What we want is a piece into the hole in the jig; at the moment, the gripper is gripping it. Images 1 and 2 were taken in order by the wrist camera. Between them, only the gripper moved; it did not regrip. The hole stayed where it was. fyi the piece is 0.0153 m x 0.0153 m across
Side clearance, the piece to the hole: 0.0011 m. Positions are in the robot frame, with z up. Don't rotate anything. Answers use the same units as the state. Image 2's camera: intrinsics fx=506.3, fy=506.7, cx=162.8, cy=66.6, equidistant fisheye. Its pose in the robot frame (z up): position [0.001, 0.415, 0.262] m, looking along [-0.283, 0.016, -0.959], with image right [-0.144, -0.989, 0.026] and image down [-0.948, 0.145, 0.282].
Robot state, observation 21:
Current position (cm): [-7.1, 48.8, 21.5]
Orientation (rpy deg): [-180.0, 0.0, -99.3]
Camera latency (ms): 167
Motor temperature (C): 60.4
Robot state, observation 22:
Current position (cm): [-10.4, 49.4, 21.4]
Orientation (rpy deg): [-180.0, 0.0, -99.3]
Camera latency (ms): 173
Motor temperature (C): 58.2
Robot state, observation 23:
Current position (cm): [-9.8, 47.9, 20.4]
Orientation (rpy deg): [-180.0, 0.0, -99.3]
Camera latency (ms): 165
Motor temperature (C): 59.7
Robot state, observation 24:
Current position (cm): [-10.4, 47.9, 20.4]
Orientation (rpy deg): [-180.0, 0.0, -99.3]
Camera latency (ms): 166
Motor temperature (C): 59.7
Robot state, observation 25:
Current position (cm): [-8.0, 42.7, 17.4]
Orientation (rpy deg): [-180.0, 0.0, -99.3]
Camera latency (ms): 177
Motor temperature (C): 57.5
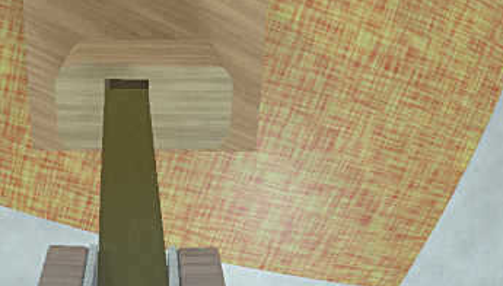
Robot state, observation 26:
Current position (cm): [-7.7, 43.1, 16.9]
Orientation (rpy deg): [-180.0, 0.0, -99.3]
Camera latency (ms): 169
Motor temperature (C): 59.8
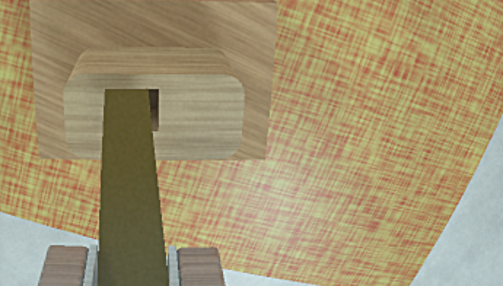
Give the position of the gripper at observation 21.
[-7.1, 48.8, 21.5]
